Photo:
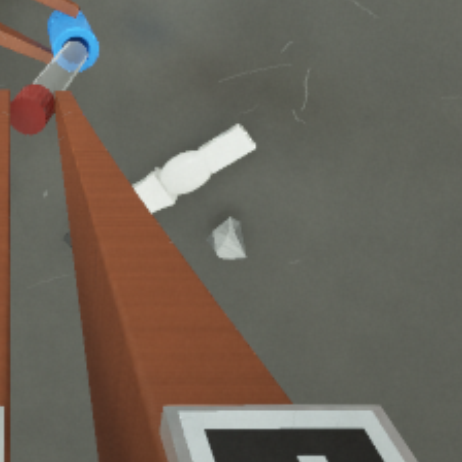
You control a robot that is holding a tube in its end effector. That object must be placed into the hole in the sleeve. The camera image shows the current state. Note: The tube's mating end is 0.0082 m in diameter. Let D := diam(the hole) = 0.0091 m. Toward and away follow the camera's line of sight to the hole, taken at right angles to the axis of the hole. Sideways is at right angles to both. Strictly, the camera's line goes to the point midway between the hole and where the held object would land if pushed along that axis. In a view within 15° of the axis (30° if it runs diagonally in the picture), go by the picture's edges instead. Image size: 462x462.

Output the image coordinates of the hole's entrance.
(76, 50)

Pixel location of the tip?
(75, 52)

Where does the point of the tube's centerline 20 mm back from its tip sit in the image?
(57, 75)

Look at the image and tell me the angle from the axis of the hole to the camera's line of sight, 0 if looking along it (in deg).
18

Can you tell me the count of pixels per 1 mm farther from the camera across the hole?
3.0

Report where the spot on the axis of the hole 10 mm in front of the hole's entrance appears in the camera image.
(79, 60)

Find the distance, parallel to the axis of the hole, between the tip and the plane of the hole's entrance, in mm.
2.0 mm

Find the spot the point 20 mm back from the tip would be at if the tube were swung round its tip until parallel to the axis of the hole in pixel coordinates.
(83, 73)

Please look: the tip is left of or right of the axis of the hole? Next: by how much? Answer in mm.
0.4 mm left

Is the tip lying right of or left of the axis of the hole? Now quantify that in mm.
0.4 mm left

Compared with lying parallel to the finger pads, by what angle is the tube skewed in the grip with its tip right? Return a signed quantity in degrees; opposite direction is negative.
21

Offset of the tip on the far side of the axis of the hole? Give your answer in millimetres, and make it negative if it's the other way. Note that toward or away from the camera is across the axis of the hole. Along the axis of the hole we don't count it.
-0.1
